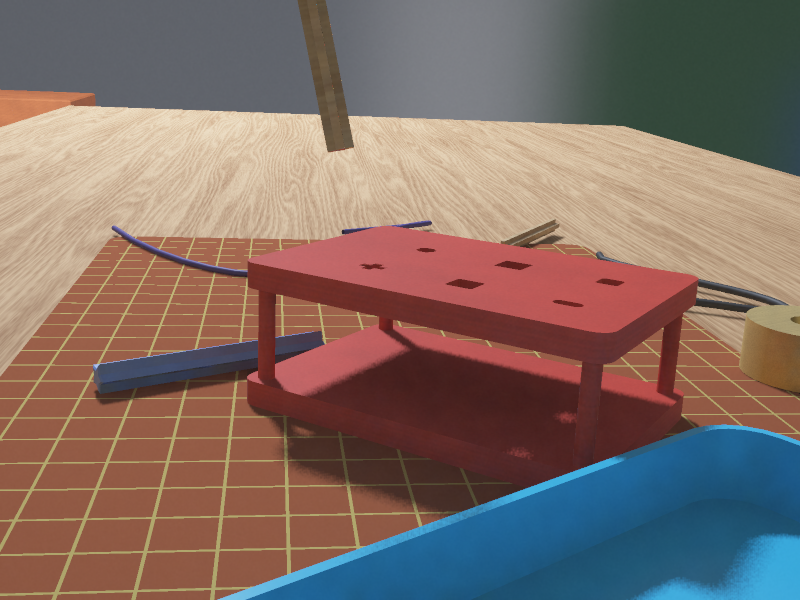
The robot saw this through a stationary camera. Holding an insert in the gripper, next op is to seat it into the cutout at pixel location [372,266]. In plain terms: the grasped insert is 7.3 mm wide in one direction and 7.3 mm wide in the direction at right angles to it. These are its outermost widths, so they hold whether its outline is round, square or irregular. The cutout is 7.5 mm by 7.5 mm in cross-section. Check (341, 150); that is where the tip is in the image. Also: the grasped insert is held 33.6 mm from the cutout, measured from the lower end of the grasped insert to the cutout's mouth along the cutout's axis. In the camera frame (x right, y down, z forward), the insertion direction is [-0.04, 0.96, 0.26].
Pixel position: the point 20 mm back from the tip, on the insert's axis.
(326, 75)

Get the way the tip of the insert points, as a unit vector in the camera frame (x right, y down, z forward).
[0.19, 0.98, 0.12]

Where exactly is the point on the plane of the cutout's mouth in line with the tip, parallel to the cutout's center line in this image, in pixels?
(337, 271)

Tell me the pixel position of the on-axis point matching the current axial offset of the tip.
(377, 148)

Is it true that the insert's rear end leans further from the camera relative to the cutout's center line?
Yes

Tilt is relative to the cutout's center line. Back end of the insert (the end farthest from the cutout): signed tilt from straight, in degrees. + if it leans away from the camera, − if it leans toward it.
8.8°

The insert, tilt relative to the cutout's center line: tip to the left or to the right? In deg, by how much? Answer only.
Right, 13.0 degrees

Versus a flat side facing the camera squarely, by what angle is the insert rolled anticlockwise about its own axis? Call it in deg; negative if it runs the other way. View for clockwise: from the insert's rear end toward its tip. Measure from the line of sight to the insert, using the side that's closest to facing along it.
-1.4

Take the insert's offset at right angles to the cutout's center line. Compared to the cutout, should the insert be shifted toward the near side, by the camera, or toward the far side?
Toward the far side, 7.5 mm.

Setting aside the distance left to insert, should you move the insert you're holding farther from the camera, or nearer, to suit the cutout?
Farther

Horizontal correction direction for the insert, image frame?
right

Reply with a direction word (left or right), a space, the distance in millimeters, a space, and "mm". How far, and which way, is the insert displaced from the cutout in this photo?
left 9.9 mm

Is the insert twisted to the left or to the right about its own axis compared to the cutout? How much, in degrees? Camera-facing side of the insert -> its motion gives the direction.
Right, 34.5 degrees
